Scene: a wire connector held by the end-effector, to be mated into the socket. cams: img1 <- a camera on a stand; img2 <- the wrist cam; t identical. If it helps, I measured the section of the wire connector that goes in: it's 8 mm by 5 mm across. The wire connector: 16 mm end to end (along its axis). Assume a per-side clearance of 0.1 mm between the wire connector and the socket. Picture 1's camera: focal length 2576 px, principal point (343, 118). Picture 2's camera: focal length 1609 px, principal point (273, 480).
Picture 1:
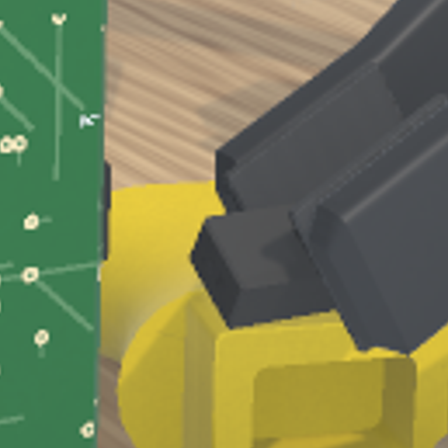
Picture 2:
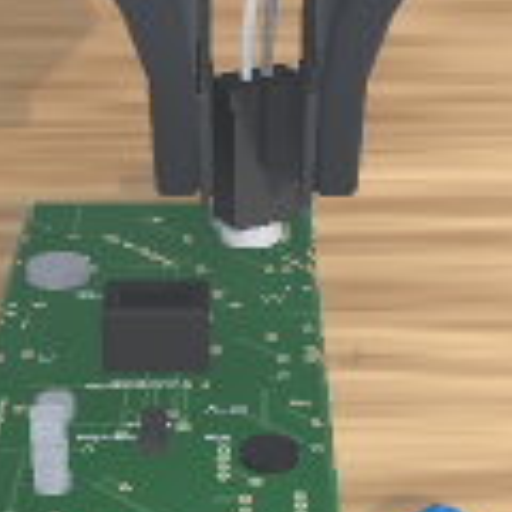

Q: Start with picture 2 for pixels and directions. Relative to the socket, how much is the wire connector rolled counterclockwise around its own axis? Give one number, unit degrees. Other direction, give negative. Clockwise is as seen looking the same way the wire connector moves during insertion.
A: 30
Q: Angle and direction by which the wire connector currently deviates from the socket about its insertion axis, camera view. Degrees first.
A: 30° counterclockwise
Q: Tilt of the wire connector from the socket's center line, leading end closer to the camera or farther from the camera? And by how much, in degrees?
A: 0°
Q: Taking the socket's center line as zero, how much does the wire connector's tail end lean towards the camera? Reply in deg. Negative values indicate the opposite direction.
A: 0
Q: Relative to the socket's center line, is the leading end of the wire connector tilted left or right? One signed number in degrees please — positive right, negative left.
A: 0
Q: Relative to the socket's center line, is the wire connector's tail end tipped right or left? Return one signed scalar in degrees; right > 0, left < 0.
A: 0
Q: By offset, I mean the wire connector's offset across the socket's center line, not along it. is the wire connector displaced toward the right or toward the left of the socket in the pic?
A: toward the right
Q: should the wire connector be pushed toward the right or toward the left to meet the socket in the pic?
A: toward the left
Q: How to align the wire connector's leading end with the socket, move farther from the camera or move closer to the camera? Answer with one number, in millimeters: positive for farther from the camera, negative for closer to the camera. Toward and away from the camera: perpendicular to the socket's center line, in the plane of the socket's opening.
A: -4.5
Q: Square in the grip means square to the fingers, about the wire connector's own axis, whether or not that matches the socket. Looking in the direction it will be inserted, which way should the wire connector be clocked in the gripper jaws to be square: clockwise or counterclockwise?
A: Clockwise
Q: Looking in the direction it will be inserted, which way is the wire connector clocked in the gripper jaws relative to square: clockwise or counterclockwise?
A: Counterclockwise
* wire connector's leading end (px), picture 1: (214, 273)
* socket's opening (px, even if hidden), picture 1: (80, 191)
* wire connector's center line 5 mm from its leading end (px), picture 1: (266, 264)
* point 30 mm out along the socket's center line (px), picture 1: (381, 147)
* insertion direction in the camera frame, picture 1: [-0.84, 0.11, -0.53]
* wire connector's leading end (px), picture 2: (256, 218)
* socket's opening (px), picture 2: (155, 294)
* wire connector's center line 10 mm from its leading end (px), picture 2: (256, 128)
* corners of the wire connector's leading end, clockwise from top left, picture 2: (212, 218), (276, 204), (300, 219), (235, 233)
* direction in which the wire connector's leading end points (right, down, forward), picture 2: [-0.01, 0.85, 0.52]
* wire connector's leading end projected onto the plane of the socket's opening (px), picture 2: (256, 276)
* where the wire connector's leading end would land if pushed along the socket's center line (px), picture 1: (141, 286)
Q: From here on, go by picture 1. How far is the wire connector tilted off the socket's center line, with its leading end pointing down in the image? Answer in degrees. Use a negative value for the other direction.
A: 0
